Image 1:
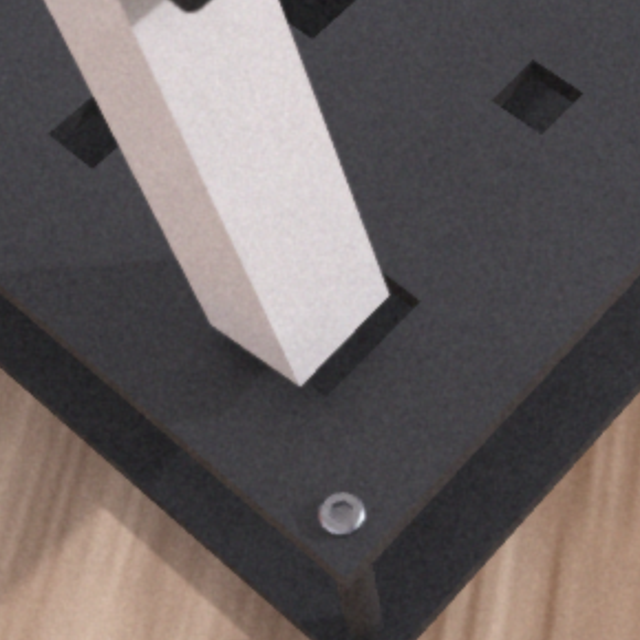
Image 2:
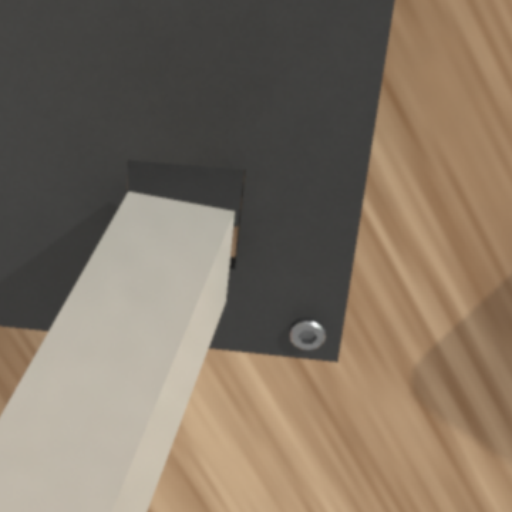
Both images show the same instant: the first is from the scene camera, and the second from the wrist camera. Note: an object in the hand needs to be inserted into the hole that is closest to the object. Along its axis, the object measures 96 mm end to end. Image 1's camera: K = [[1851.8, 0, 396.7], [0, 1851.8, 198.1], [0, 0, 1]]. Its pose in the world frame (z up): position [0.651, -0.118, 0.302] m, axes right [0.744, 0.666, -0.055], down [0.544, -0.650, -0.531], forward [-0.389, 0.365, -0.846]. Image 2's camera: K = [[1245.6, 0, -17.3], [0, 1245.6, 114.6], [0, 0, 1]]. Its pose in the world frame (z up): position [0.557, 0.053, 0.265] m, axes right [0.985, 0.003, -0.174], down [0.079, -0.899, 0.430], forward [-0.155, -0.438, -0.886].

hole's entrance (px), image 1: [322, 308]
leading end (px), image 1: [299, 309]
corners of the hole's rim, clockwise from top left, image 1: [224, 315], [319, 224], [420, 301], [325, 397]
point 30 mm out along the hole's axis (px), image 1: [299, 183]
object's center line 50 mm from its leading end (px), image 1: [179, 40]
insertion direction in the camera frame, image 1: [0.05, 0.53, 0.85]
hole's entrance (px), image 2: [182, 215]
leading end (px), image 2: [177, 247]
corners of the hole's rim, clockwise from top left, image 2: [127, 160], [245, 170], [235, 269], [121, 258]
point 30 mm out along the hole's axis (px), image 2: [174, 326]
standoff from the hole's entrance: 4 mm
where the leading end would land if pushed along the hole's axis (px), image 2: [178, 233]
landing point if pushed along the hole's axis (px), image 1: [302, 324]
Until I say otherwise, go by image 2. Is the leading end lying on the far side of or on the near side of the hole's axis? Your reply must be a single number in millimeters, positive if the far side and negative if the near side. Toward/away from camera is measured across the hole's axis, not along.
3
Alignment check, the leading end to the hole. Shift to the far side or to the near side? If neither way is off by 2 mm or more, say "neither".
near side
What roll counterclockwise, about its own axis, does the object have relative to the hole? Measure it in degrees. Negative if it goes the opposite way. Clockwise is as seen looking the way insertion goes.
0
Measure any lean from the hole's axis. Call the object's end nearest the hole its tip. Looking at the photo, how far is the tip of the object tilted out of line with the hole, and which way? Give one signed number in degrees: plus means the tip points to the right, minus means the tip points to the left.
12°
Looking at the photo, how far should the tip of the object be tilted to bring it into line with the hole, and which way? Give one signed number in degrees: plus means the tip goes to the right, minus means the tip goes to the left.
-12°
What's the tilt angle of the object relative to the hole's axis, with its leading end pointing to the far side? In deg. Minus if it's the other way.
-1
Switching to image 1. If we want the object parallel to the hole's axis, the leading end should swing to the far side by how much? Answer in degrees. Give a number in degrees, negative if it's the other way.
9
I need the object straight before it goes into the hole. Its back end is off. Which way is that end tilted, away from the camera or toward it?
Away from the camera.
